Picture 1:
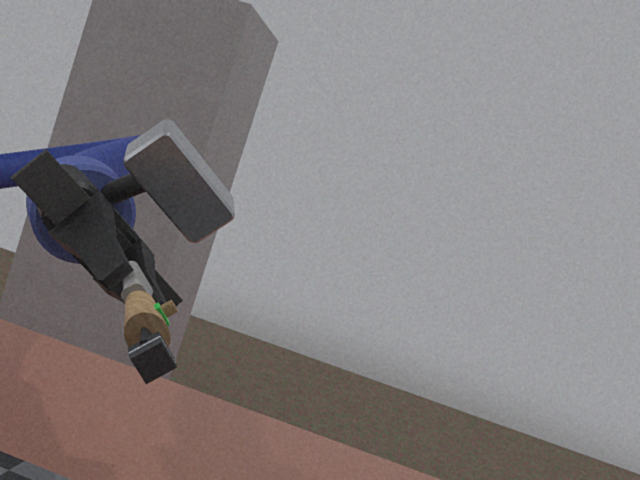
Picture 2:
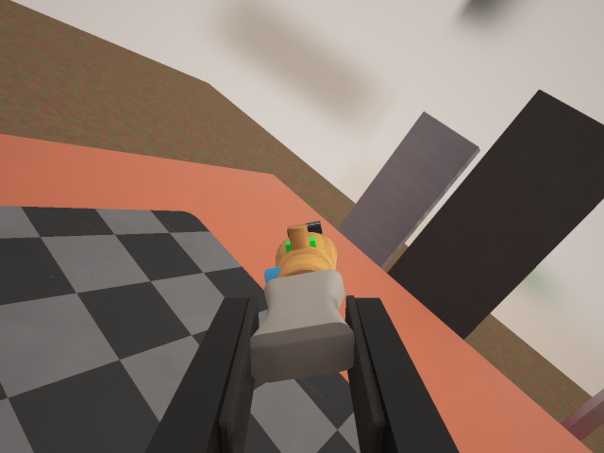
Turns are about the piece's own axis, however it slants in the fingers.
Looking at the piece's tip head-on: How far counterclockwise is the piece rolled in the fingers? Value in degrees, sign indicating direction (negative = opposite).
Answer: -11

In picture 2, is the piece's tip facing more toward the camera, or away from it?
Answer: Away

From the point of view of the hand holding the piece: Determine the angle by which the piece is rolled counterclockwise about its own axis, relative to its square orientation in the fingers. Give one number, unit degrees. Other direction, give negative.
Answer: 11
